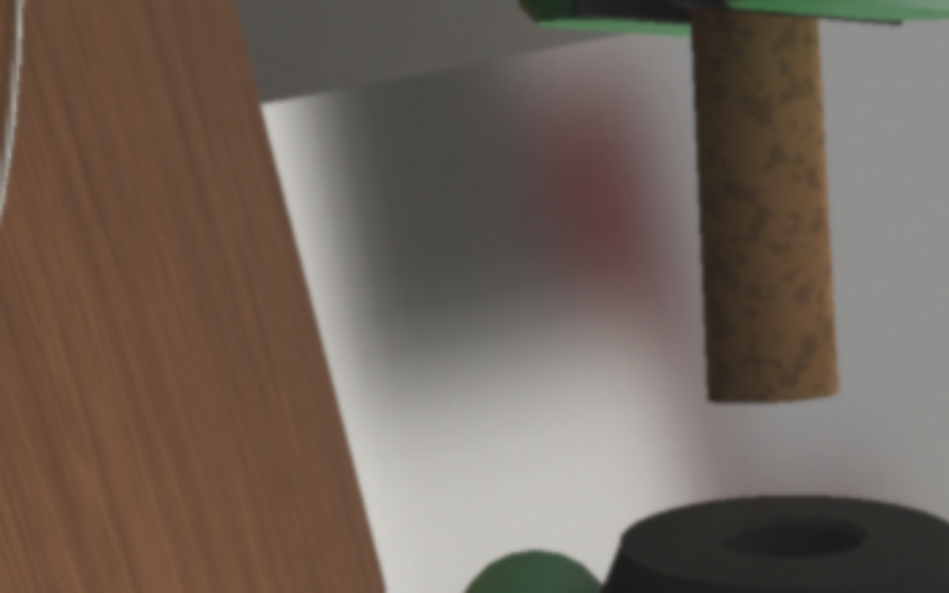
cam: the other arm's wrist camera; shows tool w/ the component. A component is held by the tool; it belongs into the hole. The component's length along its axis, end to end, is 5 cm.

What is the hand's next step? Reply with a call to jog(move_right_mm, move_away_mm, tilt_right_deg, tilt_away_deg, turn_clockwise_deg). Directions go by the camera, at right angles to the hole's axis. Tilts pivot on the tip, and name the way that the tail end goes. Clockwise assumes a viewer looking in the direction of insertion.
jog(1.4, -2.1, 3, -4, 0)
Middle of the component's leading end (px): [773, 396]
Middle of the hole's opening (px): [791, 535]
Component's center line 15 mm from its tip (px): [763, 195]
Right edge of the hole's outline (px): [861, 535]
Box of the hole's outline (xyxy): [721, 517, 860, 555]
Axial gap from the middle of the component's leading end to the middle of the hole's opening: 9.8 mm
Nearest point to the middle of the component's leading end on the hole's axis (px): [791, 400]
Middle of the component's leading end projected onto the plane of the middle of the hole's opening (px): [772, 528]
